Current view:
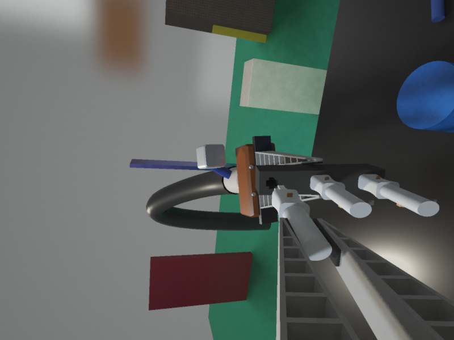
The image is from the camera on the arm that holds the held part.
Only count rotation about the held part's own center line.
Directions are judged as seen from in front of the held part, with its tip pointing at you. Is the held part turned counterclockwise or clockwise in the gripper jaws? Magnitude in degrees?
0°

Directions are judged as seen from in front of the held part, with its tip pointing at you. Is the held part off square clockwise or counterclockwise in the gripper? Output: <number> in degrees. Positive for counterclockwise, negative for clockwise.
0
